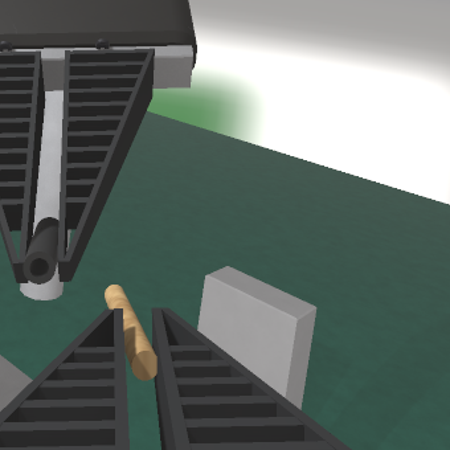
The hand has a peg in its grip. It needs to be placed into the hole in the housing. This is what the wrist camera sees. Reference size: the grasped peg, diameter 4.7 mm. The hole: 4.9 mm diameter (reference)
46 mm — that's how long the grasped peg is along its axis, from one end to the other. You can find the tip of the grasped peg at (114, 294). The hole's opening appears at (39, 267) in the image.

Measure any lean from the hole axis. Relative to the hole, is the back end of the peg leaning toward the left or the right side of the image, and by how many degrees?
Toward the right side, 4.8 degrees
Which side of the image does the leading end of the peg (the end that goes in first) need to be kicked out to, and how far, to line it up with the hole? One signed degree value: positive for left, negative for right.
-4.8°
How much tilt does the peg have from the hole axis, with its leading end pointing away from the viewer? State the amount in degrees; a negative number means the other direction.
10.3
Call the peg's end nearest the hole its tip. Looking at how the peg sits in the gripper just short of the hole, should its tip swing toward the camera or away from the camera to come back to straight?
Its tip should swing 10.3° toward the camera.
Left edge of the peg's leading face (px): (104, 293)
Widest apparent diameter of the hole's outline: 19 px
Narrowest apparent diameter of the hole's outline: 19 px
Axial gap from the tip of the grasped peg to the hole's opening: 11 mm
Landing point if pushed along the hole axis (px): (114, 275)
